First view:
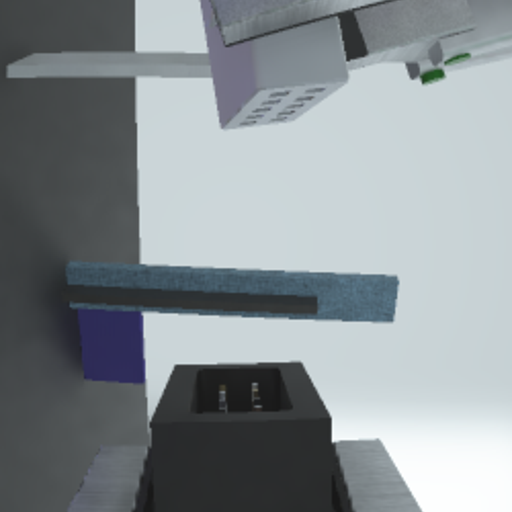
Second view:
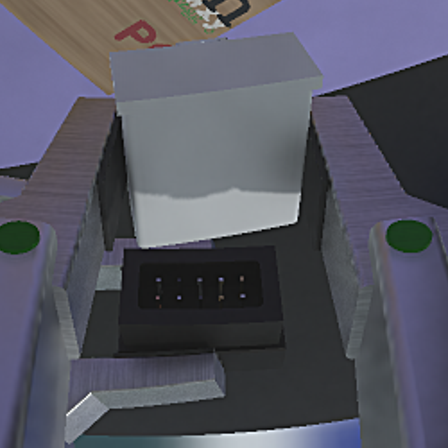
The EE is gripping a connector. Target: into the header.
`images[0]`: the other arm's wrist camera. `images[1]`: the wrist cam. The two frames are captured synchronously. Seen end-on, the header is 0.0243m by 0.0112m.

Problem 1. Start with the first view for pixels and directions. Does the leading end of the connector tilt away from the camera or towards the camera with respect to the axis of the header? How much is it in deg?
0 degrees
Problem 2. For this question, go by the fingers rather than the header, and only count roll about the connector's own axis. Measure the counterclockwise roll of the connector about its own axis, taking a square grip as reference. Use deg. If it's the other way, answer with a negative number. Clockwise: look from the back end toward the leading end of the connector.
13
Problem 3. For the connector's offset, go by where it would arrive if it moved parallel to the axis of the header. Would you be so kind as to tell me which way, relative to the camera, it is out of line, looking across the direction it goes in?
Away from the camera
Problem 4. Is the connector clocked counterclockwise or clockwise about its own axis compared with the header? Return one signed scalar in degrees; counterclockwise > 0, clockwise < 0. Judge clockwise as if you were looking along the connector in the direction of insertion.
11
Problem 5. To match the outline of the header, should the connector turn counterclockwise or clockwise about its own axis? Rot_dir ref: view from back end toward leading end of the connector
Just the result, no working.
Clockwise
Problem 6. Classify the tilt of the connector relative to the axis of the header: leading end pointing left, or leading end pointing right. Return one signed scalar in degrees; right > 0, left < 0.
8
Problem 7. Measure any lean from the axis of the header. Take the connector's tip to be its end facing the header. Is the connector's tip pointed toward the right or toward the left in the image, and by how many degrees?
Toward the right, 8°
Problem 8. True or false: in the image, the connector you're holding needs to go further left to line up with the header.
True
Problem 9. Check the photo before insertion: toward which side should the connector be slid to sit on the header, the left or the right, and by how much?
The left, 6 mm
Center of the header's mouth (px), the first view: (239, 387)
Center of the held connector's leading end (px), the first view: (278, 108)
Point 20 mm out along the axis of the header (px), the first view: (235, 222)
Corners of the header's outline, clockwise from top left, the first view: (197, 369), (278, 366), (294, 410), (186, 413)
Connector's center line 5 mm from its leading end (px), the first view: (272, 69)
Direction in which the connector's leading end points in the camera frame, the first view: [0.16, 0.99, 0.01]
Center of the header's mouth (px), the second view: (200, 285)
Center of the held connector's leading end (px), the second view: (212, 212)
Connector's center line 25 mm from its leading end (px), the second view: (212, 79)
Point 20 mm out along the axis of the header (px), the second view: (198, 232)
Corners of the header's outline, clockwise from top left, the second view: (139, 262), (259, 260), (263, 306), (137, 309)
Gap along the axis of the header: 34 mm
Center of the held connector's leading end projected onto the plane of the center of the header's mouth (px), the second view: (212, 309)
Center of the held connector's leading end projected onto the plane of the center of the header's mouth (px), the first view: (285, 381)
